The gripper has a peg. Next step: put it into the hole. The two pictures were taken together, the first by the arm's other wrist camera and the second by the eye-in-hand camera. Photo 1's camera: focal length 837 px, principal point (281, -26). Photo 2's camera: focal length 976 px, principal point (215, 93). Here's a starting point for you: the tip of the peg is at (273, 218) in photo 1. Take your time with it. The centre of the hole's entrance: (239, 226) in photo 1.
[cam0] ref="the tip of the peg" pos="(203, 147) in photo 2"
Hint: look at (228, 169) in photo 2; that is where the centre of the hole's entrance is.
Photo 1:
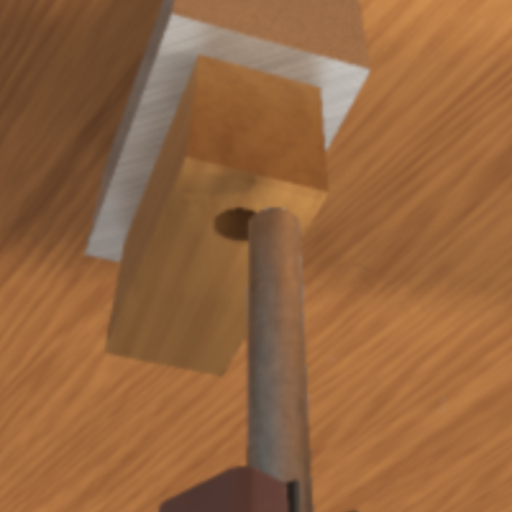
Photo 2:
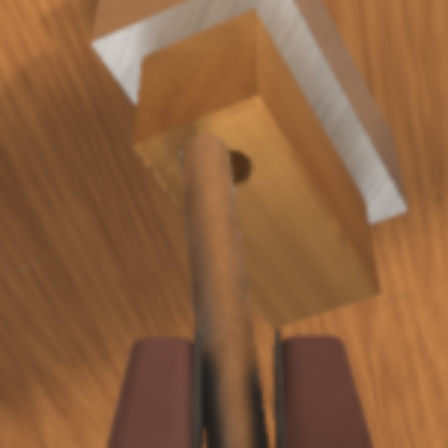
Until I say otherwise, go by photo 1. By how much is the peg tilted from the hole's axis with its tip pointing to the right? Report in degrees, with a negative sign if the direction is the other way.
-1
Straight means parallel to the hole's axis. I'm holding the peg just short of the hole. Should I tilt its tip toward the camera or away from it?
Away from the camera.
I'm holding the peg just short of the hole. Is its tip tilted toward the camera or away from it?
Toward the camera.
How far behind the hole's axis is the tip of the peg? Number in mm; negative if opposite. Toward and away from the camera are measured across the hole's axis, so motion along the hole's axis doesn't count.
-8.5
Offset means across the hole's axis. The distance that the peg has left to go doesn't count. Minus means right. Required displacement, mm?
4.1 mm
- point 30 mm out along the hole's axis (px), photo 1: (229, 474)
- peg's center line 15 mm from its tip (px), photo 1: (276, 345)
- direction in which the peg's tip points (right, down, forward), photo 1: [-0.02, -0.64, 0.76]
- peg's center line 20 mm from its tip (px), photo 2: (218, 280)
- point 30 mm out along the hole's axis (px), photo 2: (230, 358)
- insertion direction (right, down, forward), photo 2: [0.01, -0.62, 0.79]
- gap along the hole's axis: 5.8 mm
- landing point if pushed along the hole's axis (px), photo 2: (204, 116)
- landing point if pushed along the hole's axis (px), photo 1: (273, 180)
